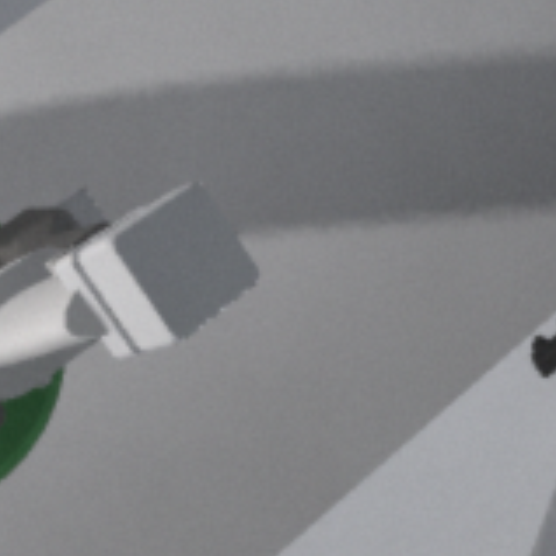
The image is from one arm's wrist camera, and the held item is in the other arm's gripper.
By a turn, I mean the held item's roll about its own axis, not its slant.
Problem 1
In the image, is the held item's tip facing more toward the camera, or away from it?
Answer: toward
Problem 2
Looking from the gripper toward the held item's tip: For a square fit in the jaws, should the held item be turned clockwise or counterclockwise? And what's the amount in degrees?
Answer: clockwise, 5°
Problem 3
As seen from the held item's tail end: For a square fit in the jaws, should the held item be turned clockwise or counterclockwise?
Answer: clockwise
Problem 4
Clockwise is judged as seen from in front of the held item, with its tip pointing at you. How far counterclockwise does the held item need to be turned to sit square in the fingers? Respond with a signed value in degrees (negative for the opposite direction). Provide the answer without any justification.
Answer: 5
